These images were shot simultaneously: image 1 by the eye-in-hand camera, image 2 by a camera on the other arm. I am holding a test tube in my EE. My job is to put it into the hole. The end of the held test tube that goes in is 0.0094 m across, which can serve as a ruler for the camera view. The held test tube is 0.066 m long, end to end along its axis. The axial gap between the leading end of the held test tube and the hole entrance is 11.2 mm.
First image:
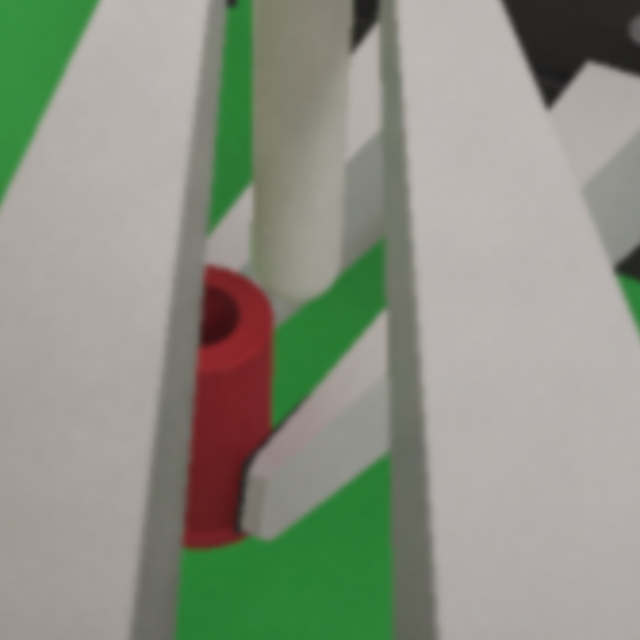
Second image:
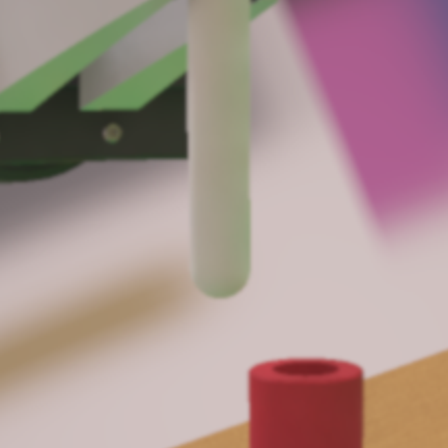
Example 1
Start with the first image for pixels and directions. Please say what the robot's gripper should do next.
Shift the test tube 11.2 mm left and 6.8 mm away from the camera. Then push it straight in.
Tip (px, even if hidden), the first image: [295, 288]
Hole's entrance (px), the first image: [194, 314]
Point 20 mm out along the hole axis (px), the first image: [191, 187]
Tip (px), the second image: [220, 298]
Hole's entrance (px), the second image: [306, 368]
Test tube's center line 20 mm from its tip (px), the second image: [219, 168]
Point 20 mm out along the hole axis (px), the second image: [305, 240]
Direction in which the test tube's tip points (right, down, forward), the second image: [0.00, 0.97, 0.22]
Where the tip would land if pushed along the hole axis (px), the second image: [222, 369]
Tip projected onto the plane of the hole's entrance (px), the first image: [293, 358]
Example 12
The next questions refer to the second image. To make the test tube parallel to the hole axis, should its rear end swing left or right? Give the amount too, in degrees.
0.2° left
